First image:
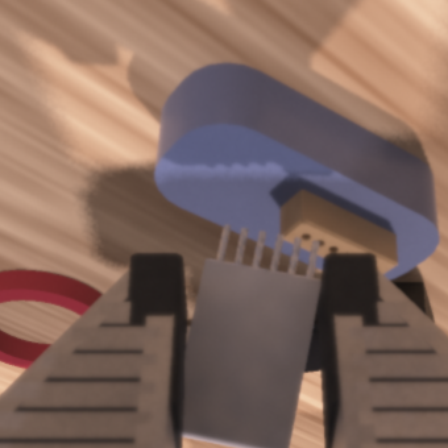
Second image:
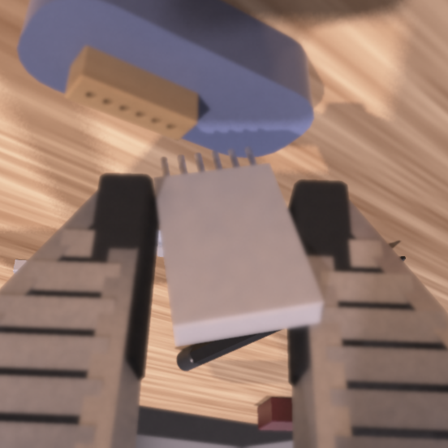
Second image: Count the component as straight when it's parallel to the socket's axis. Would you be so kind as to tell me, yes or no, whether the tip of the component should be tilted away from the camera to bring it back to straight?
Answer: No

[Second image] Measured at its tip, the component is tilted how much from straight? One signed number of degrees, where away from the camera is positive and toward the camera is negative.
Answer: +20°

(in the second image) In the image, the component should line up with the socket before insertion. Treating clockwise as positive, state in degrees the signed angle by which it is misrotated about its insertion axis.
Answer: -34°

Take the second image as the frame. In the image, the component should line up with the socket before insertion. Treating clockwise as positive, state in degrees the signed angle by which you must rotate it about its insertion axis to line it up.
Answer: +34°

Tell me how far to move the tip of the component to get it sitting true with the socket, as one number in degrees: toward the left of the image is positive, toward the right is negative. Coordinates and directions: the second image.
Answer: -8°

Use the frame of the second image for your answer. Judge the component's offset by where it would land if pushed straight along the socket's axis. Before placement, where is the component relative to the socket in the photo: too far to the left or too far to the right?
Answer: It's too far to the right.

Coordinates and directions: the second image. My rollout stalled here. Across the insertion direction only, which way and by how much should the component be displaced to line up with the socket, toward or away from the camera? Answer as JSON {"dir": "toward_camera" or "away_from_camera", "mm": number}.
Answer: {"dir": "toward_camera", "mm": 6.2}

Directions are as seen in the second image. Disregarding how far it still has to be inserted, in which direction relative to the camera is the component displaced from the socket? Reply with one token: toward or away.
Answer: away

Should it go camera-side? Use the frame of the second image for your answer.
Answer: Yes.
